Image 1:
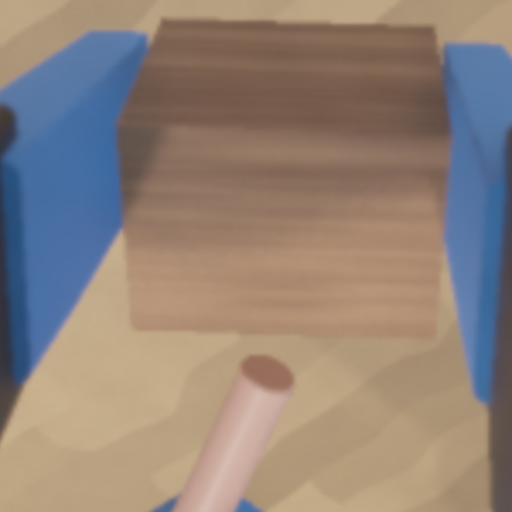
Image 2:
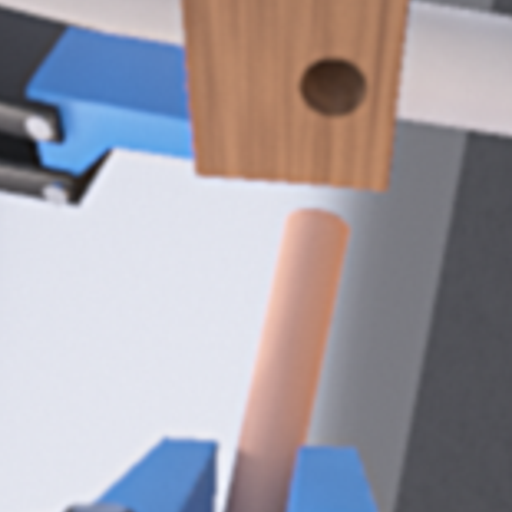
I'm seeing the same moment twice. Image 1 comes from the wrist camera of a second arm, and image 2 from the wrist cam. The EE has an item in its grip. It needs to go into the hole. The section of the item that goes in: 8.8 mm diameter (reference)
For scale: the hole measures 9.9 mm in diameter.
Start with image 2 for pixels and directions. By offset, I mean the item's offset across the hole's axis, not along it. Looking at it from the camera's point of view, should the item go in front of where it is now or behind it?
front
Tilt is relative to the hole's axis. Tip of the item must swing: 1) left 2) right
1
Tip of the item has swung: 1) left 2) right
2
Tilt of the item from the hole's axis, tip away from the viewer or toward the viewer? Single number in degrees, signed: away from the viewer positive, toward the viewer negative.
-21.8
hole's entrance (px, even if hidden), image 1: (291, 235)
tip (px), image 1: (269, 372)
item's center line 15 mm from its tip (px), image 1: (233, 448)
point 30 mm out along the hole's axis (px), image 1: (290, 403)
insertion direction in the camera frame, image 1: [0.03, -0.89, -0.46]
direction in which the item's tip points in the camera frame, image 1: [0.39, -0.85, -0.34]
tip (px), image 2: (318, 222)
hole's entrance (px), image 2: (333, 88)
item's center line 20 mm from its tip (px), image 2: (288, 362)
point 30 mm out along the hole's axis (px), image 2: (312, 233)
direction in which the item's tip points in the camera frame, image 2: [0.20, -0.96, 0.17]
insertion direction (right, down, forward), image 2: [0.13, -0.84, 0.52]
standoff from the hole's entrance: 24.4 mm
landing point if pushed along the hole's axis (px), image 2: (334, 107)
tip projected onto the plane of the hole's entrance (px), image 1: (268, 234)
